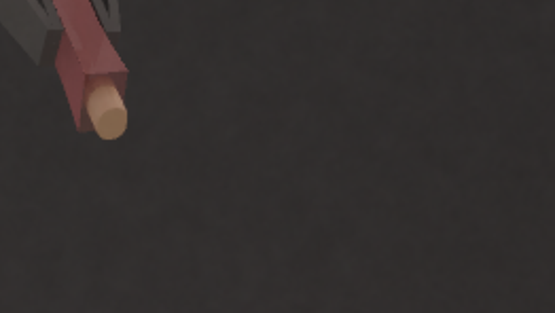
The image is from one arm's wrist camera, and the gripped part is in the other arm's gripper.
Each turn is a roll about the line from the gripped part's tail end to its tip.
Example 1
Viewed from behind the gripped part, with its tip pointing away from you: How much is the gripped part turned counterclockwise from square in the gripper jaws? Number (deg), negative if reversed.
-8.4

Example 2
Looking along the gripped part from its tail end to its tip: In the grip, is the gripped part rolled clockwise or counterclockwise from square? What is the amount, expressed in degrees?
8.4 degrees clockwise

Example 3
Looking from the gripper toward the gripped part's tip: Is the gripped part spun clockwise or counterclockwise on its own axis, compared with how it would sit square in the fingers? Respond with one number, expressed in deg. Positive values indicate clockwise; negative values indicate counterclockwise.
+8.4
